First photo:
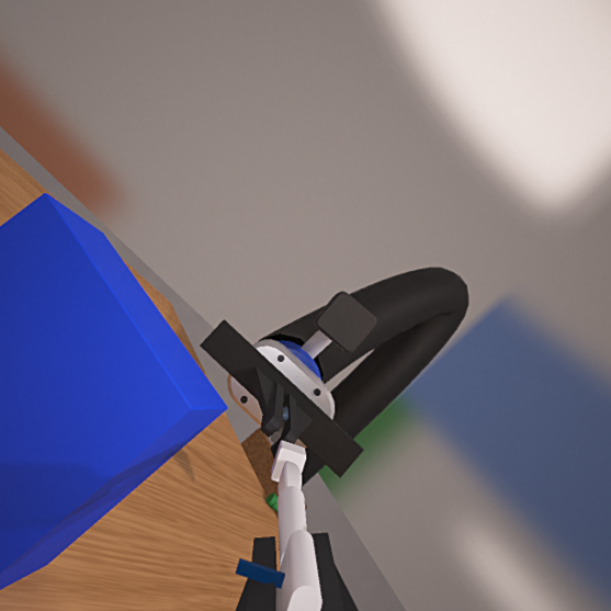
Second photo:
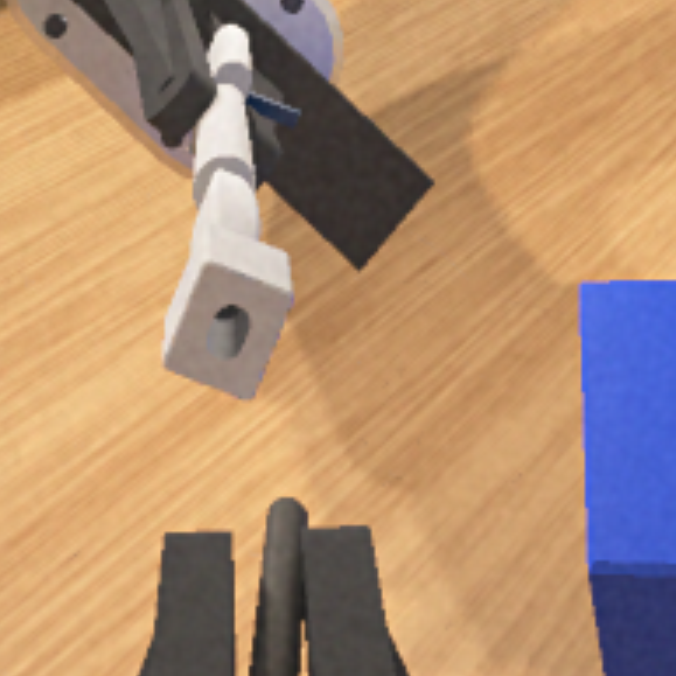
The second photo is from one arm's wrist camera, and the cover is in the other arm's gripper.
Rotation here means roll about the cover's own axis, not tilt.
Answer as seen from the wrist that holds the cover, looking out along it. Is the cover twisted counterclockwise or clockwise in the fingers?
clockwise
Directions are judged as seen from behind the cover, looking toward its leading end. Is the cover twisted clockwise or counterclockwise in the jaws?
clockwise
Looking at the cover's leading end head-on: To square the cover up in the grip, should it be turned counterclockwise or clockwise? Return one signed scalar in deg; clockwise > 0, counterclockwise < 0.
21
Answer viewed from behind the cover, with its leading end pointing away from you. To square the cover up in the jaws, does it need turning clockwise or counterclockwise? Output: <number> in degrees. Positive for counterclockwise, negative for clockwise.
21
